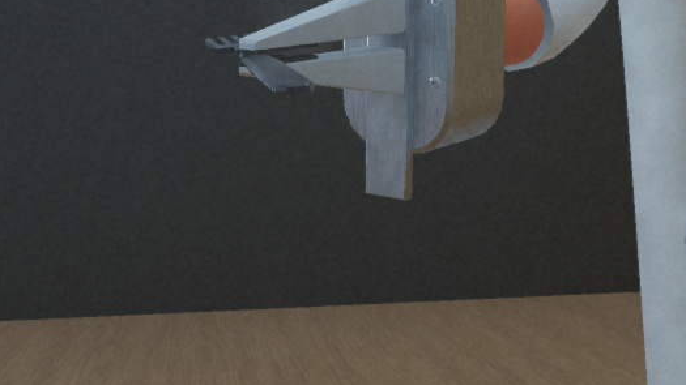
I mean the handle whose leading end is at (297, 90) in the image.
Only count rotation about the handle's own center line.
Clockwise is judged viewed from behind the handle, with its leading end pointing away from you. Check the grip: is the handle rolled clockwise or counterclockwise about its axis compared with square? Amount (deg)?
5.3° clockwise
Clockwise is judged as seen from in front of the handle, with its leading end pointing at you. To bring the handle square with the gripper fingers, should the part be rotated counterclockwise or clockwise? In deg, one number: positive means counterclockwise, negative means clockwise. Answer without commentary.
-5.3
